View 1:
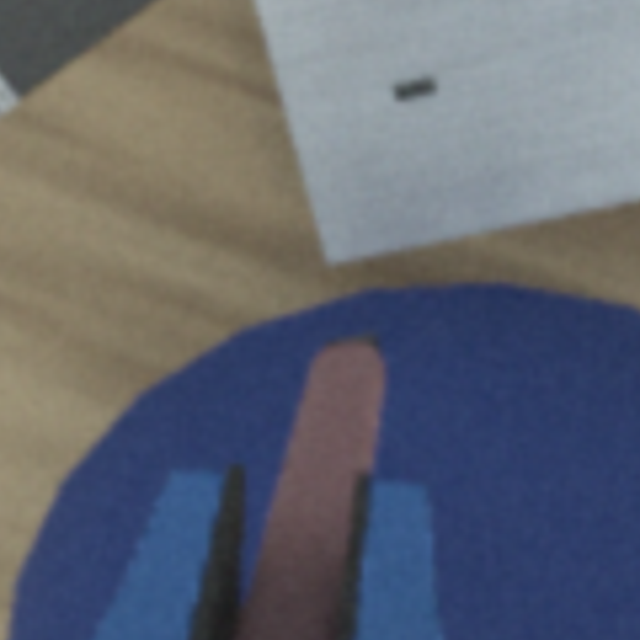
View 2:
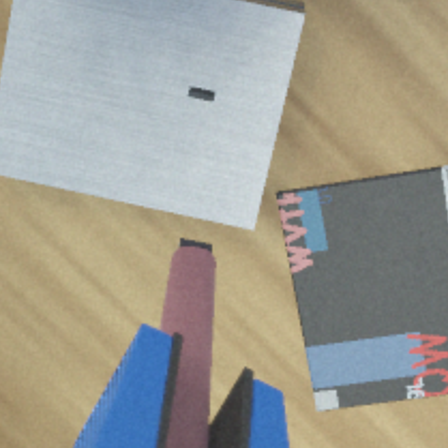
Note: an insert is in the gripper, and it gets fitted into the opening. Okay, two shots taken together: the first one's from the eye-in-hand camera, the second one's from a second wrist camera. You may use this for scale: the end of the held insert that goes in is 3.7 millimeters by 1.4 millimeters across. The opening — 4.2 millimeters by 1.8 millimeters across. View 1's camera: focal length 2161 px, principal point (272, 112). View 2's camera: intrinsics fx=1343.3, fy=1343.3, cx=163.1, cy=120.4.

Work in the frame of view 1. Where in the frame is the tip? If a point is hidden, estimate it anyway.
(354, 344)
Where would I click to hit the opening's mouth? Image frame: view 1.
(414, 89)
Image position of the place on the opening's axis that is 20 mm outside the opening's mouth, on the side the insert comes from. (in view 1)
(408, 157)
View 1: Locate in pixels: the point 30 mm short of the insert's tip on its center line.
(310, 548)
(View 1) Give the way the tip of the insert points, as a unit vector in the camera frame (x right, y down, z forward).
[0.12, -0.30, 0.95]
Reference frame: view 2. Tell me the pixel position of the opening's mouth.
(201, 94)
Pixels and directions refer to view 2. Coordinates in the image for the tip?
(195, 245)
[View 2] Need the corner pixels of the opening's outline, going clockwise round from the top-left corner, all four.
(189, 85), (215, 91), (213, 102), (187, 96)
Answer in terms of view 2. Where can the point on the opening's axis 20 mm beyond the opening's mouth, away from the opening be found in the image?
(192, 135)
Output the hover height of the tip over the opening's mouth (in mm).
57.9 mm
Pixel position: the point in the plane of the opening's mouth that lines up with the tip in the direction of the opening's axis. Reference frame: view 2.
(220, 96)
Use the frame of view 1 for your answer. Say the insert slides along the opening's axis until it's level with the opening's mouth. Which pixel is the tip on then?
(386, 97)
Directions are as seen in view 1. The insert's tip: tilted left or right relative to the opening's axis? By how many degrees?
right, 2°
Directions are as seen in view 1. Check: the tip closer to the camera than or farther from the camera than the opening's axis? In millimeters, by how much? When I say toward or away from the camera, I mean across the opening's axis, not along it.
farther, 1.2 mm
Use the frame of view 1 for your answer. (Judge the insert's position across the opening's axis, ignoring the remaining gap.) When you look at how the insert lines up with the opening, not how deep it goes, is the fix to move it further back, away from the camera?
No
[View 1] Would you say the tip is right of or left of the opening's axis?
left
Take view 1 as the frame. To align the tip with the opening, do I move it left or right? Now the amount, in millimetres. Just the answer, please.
right, 2.7 mm
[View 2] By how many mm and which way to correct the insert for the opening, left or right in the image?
2.9 mm left
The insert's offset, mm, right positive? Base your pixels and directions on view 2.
2.9 mm
